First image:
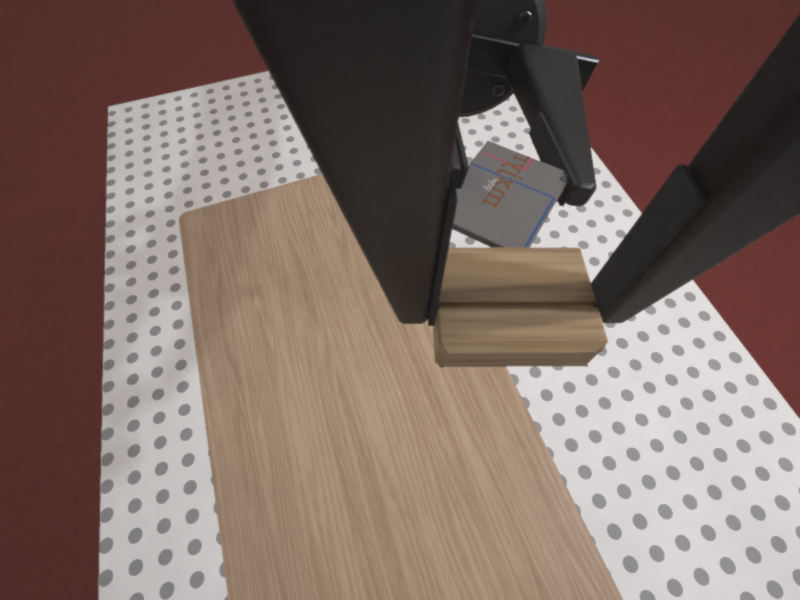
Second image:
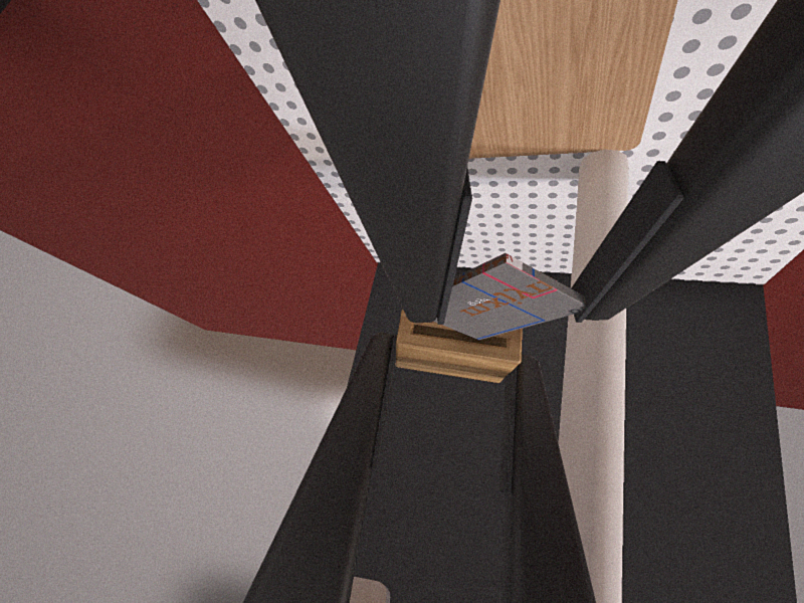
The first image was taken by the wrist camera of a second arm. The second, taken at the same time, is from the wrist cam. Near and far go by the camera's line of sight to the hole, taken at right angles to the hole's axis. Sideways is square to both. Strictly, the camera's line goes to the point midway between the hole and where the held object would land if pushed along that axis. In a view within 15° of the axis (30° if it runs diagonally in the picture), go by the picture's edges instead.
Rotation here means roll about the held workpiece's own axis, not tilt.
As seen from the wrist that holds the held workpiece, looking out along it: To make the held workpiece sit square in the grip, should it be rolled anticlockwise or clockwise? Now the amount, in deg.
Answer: 12° anticlockwise

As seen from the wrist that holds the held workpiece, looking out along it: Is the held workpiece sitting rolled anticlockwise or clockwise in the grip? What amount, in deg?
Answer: 12° clockwise

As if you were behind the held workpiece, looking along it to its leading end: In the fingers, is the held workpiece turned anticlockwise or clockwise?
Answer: clockwise

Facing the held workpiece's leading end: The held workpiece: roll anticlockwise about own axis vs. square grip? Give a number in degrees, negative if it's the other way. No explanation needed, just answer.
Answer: 12
